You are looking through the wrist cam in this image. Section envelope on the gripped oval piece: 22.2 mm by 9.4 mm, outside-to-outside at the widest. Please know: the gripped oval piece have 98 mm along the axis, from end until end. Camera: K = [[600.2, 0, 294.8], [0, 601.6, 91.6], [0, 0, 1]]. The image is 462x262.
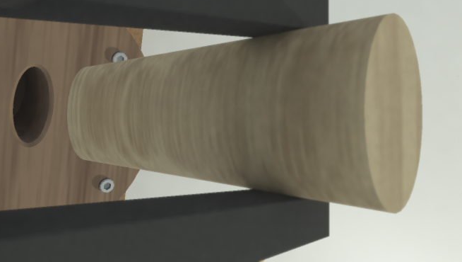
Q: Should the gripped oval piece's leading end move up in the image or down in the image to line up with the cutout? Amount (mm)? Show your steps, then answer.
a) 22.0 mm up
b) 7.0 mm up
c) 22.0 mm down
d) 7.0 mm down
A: Leading end at (87, 113), cutout at (32, 105)
Gap along the axis ≈ 39.5 mm
Pushed straight in, it lands at (40, 80)
Its miss has a component of 23.6 px up in the image
Scale that way ≈ 3.36 px/mm
Offset = 23.6 / 3.36 = 7.0 mm
Answer: d
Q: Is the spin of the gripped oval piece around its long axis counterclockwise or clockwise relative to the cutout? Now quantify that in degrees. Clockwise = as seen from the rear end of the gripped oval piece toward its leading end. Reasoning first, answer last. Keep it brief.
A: Across its leading end, its midline runs from (86, 158) to (87, 68)
Matched to the cutout, that would run from (86, 158) to (87, 68)
So it's rolled about 0°
Answer: 0 degrees
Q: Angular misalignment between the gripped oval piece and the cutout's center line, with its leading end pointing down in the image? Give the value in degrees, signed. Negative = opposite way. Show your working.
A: Leading end at (87, 113)
50 mm back along its center line: (187, 113)
If it were straight, that would be at (185, 180)
The difference has a component of 63.5 px up in the image
At about 5.4 px/mm, that's 63.5 / 5.4 = 11.8 mm
Its rear end leans asin(11.8 / 50) = 14° that way, so its leading end points down in the image
Answer: 14
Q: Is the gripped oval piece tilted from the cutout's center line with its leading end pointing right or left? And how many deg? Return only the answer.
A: Left, 2 degrees
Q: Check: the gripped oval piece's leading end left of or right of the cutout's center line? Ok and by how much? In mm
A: Right, 2.9 mm
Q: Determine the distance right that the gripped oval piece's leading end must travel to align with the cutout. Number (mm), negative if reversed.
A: -2.9
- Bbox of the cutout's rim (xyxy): [13, 67, 50, 143]
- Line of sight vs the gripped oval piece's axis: 19 degrees
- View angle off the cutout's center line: 20 degrees
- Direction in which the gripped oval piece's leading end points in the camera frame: [-0.62, 0.03, 0.78]
